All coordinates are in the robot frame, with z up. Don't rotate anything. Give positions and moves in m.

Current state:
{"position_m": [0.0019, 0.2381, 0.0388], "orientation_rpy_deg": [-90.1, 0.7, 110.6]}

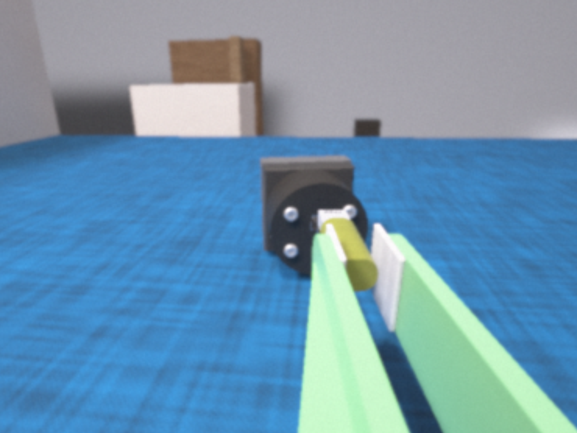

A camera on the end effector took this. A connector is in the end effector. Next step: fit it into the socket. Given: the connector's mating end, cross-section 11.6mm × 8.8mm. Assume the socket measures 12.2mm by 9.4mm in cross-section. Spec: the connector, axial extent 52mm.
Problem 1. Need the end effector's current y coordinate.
0.2381 m
